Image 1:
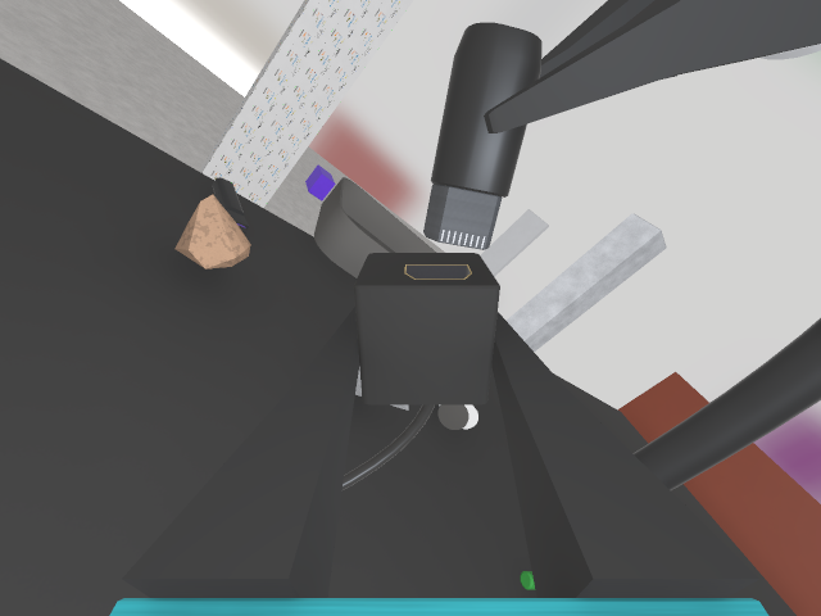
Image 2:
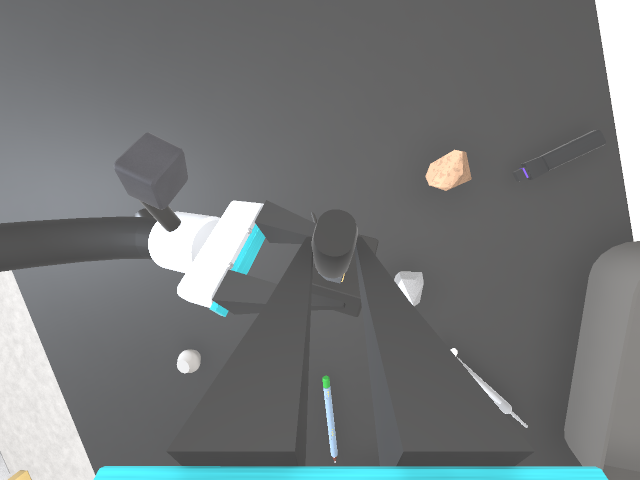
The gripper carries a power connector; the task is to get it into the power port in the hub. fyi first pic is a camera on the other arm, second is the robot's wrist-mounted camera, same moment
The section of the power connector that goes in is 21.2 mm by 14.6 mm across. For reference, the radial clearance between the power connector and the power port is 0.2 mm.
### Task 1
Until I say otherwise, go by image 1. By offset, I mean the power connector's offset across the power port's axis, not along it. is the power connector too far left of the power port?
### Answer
no
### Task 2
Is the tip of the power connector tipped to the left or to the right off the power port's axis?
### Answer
left
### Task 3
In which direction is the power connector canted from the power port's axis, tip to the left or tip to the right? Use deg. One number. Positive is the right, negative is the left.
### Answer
-10
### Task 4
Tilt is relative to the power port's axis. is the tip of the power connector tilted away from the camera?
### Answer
no
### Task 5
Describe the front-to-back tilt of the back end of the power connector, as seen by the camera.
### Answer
Leaning away from the camera
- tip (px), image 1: [456, 242]
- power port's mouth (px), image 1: [438, 271]
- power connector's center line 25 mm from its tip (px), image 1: [475, 160]
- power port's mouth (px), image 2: [335, 263]
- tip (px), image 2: [332, 264]
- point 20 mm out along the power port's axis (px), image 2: [335, 248]
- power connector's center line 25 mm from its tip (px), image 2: [333, 252]
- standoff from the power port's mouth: 10.2 mm
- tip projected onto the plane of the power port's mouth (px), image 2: [332, 270]
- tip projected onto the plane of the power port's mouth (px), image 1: [455, 271]
